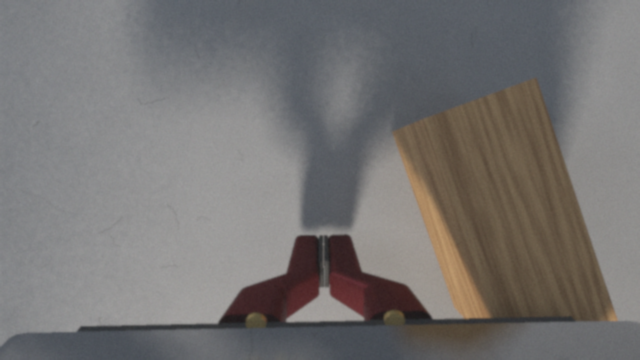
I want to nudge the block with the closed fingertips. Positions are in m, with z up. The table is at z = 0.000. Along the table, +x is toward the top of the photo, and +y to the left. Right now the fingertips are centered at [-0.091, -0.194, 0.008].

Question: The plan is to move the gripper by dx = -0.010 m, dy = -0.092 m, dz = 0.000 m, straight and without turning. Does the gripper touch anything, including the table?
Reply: Yes.

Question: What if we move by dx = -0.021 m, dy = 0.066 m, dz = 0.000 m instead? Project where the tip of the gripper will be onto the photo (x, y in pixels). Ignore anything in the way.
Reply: [149, 301]

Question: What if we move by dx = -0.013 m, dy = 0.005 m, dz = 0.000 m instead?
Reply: [309, 281]
